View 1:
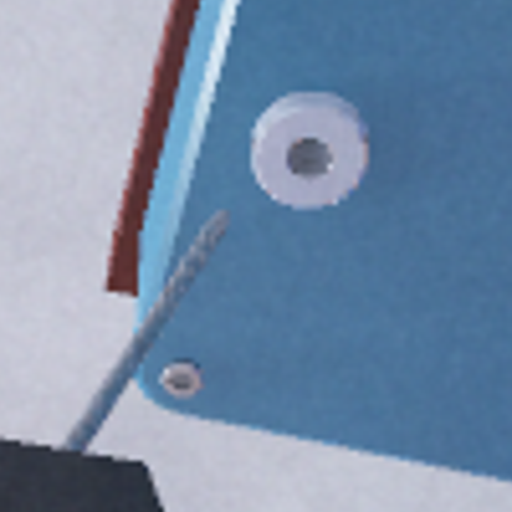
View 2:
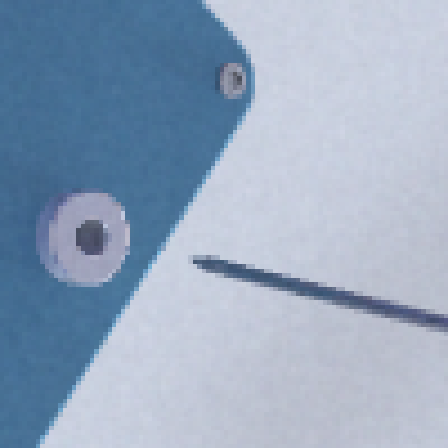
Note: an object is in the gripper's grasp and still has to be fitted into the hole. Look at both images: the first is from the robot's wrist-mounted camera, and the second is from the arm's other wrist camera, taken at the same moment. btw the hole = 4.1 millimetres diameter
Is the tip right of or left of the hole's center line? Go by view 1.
Left
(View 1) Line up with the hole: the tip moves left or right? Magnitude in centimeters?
Right, 0.8 cm
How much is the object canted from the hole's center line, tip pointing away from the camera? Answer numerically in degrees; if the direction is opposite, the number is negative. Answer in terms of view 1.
5
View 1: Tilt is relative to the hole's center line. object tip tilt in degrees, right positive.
14
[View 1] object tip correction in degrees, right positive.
-14
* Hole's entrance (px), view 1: (310, 158)
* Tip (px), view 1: (227, 210)
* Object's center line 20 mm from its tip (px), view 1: (165, 306)
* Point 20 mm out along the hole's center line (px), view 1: (317, 264)
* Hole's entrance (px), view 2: (92, 237)
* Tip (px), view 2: (189, 259)
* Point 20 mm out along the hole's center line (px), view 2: (199, 240)
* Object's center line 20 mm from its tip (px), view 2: (331, 295)
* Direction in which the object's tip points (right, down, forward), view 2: [-0.78, -0.22, 0.59]
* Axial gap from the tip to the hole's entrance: 0.9 cm
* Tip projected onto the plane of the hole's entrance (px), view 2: (145, 257)
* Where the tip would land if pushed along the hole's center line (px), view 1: (228, 167)
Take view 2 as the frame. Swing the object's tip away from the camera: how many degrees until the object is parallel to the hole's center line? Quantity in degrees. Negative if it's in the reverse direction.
12
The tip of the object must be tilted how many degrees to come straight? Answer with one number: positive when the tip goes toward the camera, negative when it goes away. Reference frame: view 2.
-12°
